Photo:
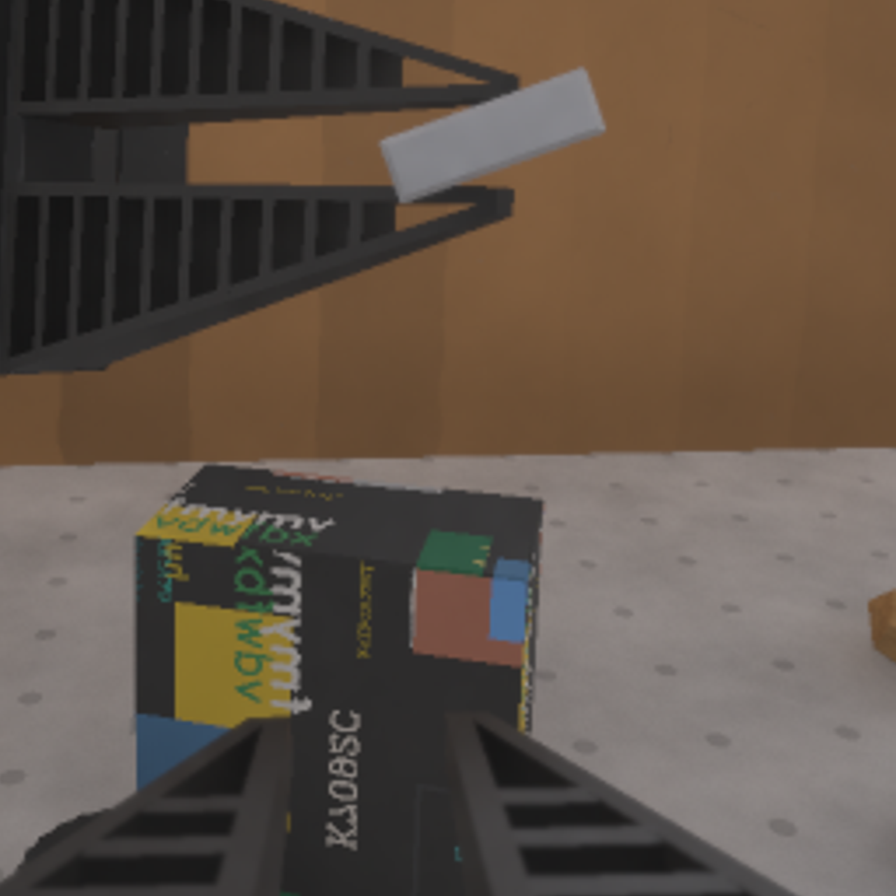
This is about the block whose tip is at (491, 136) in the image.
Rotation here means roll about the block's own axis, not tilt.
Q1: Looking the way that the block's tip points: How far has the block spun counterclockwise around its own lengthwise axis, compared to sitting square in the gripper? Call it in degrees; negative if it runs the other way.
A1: -21.7
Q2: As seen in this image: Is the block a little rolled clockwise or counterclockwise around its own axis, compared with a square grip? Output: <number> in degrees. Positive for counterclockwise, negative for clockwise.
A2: 21.7
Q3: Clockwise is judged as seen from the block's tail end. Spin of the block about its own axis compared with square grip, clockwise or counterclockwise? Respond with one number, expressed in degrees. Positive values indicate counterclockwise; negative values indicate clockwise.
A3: -21.7
